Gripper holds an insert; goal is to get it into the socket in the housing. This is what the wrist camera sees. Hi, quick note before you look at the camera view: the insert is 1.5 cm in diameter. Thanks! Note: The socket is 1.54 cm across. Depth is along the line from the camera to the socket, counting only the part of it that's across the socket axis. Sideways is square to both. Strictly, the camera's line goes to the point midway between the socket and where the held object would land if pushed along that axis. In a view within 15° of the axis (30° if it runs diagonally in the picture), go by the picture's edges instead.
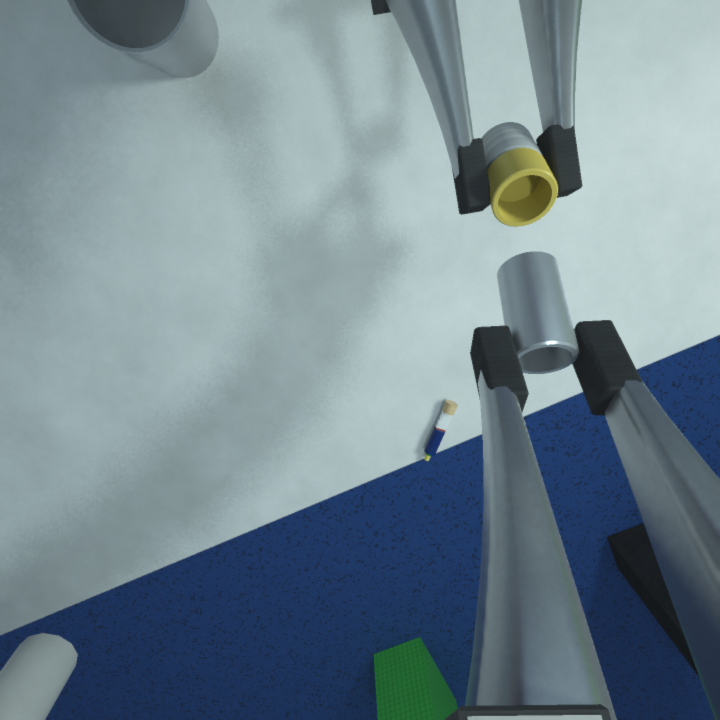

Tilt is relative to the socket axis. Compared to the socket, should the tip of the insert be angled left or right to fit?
Left.

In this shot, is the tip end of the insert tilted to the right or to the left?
It's tilted to the right.

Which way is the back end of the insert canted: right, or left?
It's canted left.

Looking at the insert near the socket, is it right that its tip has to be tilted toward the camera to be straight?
No

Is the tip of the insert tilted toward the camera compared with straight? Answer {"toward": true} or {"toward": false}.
{"toward": true}

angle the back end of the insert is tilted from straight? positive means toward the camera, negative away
-8°

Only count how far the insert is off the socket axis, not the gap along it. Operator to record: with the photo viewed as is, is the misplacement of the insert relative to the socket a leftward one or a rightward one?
Leftward

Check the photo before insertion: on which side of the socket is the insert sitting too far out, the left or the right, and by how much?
The left, 6.2 mm

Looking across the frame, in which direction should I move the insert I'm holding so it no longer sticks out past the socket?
To the right.
